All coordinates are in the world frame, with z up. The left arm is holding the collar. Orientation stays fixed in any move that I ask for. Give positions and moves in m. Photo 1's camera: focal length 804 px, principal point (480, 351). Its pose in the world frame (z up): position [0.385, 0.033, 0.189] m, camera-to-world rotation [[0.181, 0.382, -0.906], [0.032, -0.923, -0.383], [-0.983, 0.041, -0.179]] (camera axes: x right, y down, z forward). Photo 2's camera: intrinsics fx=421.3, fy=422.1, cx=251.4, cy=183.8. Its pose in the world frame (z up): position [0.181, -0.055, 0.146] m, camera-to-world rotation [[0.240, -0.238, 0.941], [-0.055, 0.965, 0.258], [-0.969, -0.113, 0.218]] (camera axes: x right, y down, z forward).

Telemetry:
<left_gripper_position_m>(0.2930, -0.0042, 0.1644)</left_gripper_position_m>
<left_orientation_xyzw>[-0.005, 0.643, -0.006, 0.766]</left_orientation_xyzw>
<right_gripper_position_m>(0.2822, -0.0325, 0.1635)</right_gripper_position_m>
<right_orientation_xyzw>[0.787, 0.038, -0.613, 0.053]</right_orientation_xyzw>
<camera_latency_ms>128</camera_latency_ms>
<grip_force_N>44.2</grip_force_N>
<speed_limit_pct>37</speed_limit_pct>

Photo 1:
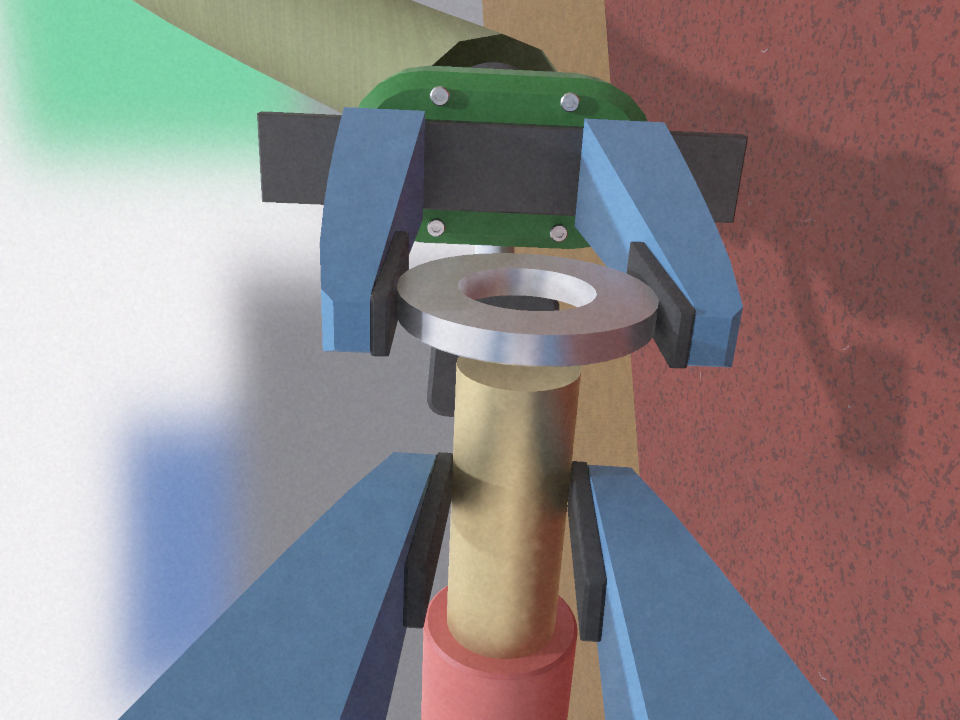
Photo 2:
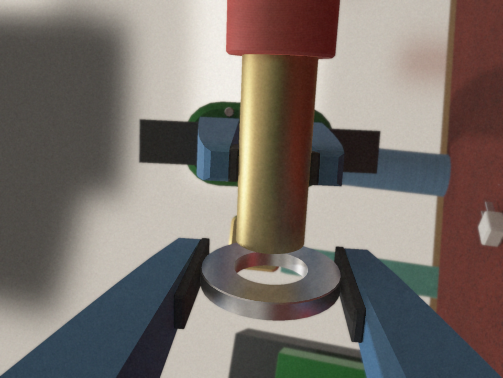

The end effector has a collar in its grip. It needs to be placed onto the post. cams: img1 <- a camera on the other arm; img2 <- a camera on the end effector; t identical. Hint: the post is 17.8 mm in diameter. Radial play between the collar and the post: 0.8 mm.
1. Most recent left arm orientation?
[-0.005, 0.643, -0.006, 0.766]

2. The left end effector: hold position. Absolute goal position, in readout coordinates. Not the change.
(0.2930, -0.0042, 0.1644)

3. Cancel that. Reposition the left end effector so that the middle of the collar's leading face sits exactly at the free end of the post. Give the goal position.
(0.2947, -0.0109, 0.1653)
